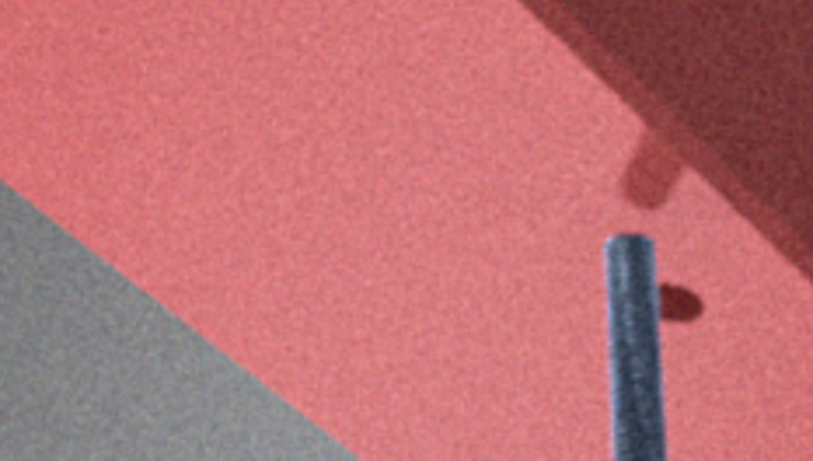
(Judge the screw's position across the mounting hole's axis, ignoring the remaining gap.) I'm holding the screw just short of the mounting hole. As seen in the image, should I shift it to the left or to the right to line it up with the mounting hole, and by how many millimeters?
To the right, 2.9 mm
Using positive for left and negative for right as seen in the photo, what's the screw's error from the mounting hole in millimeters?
+2.9 mm
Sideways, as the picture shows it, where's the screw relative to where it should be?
Too far left
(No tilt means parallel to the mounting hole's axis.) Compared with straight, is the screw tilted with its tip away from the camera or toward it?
It's tilted with its tip toward the camera.
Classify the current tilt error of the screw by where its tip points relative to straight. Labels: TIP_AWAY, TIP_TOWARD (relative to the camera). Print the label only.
TIP_TOWARD
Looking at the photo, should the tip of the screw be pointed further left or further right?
It should be pointed further right.
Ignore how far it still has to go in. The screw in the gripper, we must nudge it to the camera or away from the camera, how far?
Away from the camera, 7.6 mm.
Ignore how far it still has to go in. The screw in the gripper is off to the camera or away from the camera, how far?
To the camera, 7.6 mm.
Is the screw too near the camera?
Yes
